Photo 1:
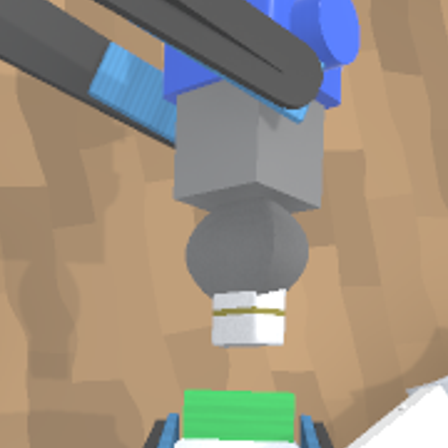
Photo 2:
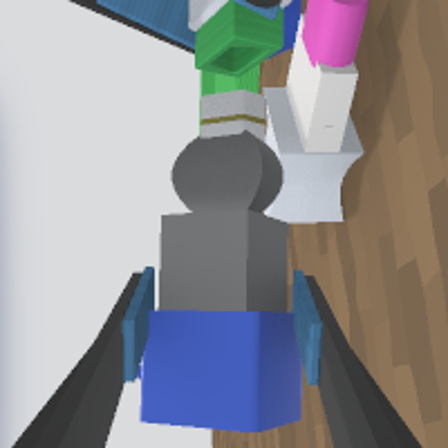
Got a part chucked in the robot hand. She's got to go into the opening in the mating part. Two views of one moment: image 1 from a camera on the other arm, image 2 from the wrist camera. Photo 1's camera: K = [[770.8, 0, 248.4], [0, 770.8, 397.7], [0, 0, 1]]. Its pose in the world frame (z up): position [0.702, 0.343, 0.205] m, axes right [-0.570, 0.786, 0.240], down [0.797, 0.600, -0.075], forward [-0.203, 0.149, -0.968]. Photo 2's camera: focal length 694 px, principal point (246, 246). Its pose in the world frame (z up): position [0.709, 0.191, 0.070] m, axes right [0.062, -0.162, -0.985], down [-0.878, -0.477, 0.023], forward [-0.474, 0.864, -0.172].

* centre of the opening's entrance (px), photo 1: (241, 391)
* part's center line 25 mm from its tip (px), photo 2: (227, 195)
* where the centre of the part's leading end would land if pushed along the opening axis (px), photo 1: (241, 391)
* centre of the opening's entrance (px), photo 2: (236, 59)
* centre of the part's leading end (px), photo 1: (242, 345)

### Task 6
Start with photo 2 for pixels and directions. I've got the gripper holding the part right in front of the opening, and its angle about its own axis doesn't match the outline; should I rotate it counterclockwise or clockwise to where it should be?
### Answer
Rotate it 36° counterclockwise.
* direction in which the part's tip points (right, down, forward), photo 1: [-0.04, 1.00, -0.03]
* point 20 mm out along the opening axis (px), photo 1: (244, 301)
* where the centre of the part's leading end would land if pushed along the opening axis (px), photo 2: (229, 58)

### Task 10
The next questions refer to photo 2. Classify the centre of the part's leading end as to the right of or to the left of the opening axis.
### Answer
left

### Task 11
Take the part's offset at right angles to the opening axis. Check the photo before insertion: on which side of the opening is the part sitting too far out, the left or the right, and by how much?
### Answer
The left, 1.8 mm
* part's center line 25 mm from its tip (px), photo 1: (246, 231)
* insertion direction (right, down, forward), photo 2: [0.02, -0.99, 0.11]
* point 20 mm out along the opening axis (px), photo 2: (235, 136)

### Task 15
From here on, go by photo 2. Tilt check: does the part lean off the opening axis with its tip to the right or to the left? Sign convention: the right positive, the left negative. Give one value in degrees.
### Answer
0
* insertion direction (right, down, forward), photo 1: [-0.03, 1.00, -0.02]
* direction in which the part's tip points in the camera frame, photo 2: [0.02, -0.99, 0.11]
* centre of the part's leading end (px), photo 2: (229, 96)

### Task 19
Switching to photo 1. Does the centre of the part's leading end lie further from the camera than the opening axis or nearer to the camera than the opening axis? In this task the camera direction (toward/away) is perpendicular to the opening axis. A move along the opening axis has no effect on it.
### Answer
nearer

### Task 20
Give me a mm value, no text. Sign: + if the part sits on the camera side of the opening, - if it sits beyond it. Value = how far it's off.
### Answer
1.9
